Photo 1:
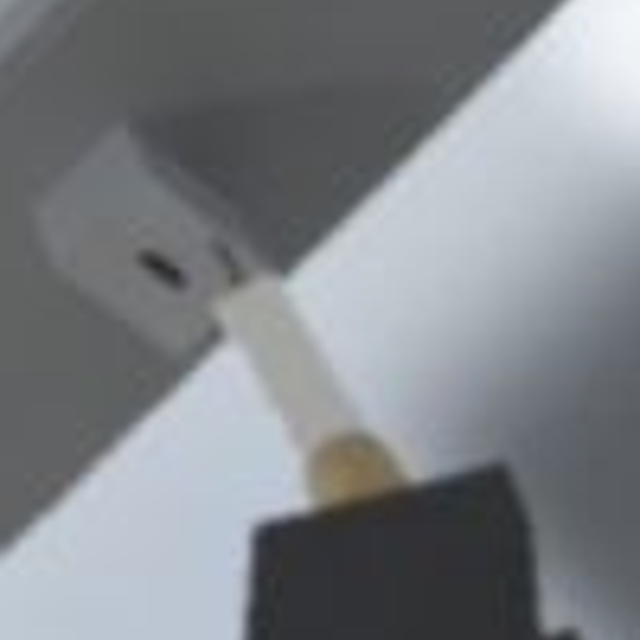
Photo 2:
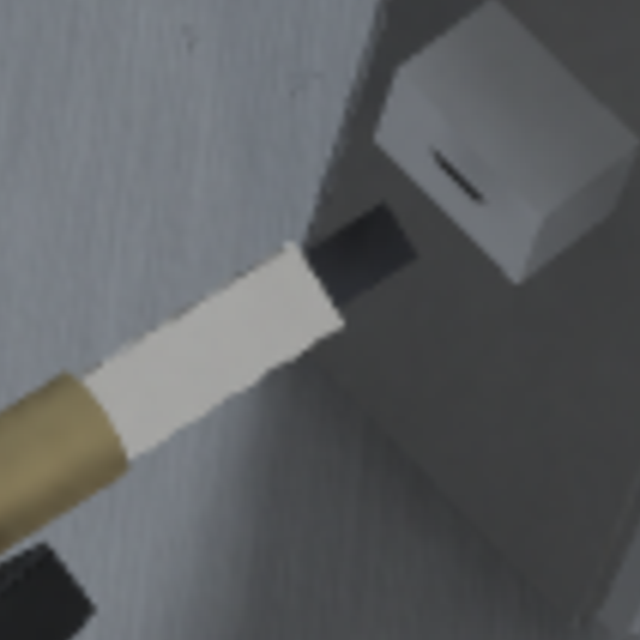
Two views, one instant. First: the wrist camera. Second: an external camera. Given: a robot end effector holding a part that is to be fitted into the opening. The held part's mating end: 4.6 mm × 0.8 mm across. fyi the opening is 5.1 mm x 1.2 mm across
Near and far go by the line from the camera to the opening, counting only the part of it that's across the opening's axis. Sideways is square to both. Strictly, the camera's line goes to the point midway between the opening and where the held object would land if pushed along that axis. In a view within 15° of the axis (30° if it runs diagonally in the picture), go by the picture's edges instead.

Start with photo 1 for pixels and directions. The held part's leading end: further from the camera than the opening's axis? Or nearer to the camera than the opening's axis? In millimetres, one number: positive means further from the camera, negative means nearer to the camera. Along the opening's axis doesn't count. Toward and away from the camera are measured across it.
-1

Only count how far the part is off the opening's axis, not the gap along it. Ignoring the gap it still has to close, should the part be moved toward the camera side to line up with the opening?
No

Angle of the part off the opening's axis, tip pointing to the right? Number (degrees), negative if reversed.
-2

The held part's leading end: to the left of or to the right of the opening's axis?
Right

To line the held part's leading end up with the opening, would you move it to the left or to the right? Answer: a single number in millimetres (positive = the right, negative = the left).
-5

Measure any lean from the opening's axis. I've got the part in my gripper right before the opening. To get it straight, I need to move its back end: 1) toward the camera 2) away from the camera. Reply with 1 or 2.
1

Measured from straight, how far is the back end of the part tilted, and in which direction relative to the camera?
4°, away from the camera

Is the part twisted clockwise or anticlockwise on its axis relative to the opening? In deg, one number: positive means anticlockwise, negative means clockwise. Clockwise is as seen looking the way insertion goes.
-22
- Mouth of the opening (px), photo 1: (163, 269)
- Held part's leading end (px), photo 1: (224, 255)
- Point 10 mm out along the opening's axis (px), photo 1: (194, 336)
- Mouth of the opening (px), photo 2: (457, 177)
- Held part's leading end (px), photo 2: (400, 229)
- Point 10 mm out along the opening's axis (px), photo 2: (352, 257)
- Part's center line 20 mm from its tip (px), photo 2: (176, 371)
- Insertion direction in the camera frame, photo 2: [0.79, -0.52, 0.31]
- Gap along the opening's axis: 4 mm
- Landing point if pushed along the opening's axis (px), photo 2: (438, 200)
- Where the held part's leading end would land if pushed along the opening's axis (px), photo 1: (212, 232)

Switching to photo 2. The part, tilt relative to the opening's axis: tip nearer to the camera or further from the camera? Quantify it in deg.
1° nearer

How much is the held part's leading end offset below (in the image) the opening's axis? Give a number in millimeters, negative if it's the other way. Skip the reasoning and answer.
0
